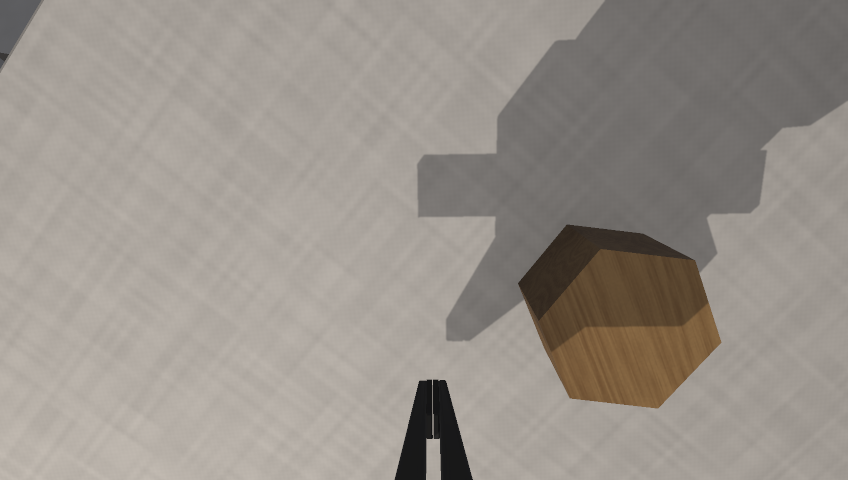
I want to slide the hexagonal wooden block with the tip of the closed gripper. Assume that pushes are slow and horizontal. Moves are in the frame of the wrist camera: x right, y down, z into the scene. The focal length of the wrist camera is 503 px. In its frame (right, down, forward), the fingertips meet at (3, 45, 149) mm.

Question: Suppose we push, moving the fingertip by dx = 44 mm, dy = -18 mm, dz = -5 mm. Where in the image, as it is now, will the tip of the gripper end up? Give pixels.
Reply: (585, 330)

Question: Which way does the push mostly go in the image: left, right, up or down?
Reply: right

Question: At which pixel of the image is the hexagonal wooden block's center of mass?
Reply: (609, 309)

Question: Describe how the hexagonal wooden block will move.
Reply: It slides along with almost no turn.

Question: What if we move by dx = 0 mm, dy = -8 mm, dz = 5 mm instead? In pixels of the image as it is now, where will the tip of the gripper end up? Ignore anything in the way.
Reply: (432, 360)

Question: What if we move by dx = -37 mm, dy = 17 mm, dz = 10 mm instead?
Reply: (316, 434)
